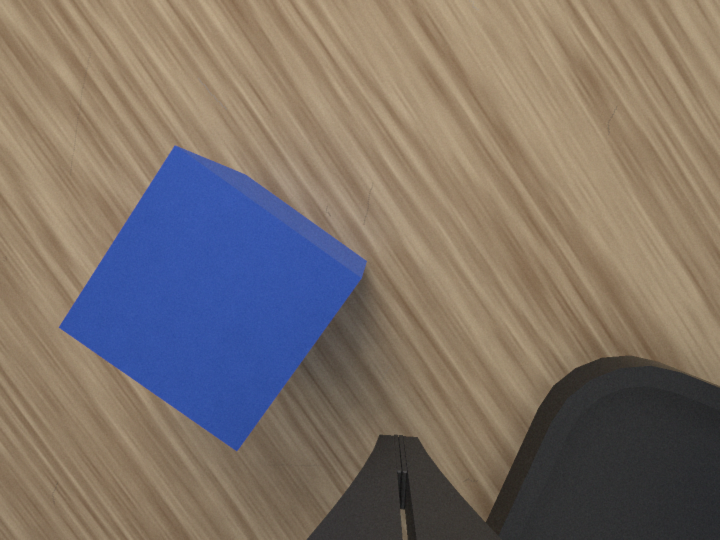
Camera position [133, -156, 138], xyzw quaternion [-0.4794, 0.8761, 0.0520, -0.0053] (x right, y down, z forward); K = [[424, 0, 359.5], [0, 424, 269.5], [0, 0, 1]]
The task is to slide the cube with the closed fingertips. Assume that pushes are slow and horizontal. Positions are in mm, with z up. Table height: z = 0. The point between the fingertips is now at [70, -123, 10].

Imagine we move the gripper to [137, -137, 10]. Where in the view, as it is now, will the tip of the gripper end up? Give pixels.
[319, 251]

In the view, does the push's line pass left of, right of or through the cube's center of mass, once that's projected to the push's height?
Right of it

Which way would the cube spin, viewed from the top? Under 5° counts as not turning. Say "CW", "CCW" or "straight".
CCW

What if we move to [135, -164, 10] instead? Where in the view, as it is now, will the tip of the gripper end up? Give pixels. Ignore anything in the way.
[395, 208]

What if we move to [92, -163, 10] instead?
[468, 328]

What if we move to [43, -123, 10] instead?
[443, 520]
